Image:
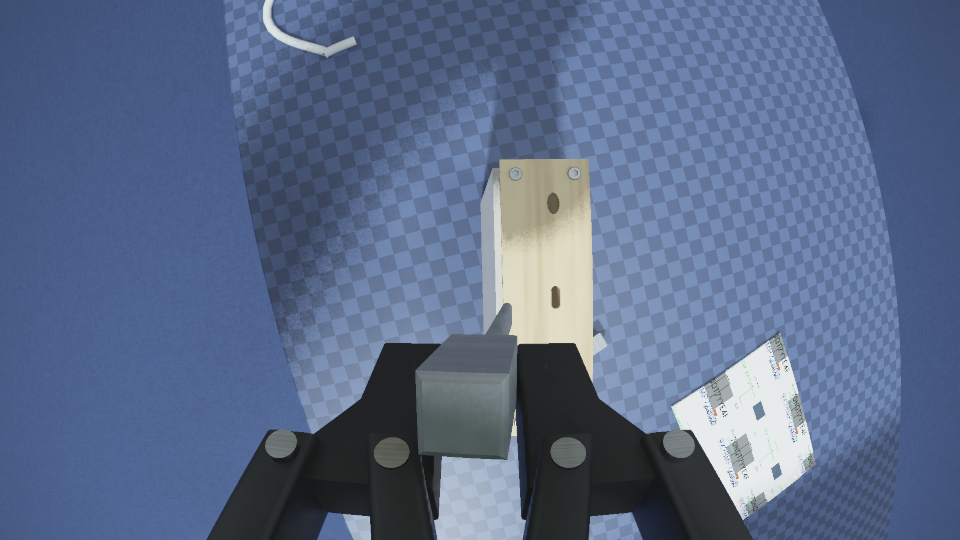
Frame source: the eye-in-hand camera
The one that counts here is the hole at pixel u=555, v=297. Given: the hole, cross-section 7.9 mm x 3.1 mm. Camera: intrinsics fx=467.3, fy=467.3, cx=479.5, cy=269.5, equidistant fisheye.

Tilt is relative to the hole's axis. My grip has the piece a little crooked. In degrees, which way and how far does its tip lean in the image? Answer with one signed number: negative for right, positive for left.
-4.9°
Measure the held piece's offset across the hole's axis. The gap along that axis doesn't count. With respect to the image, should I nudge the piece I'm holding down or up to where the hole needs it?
up
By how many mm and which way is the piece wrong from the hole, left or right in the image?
18 mm left
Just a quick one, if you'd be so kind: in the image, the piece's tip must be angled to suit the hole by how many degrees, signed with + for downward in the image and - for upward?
+1.7°
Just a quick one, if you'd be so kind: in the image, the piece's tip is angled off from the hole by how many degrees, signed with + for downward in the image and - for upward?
-1.7°
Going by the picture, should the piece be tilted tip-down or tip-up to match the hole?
tip-down
